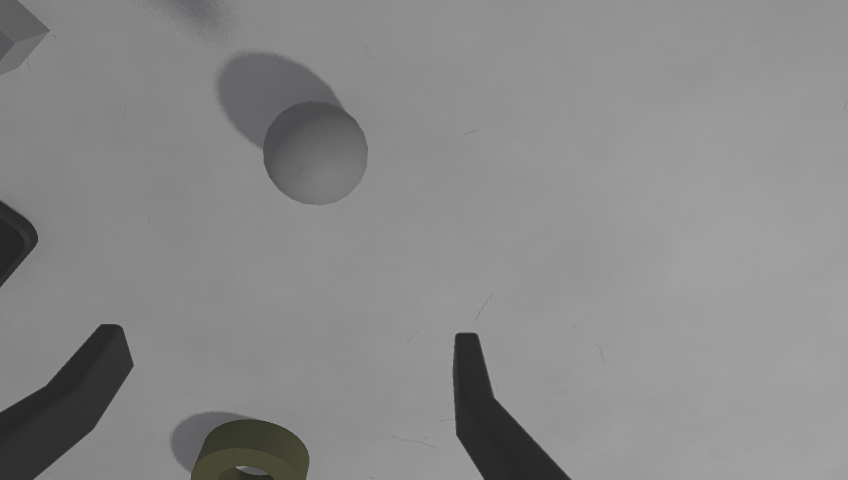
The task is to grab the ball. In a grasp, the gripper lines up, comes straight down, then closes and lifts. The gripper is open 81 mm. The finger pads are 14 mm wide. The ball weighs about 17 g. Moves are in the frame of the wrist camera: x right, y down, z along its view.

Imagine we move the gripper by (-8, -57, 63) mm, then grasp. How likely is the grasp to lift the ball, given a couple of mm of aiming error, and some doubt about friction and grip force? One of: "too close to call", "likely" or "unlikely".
too close to call
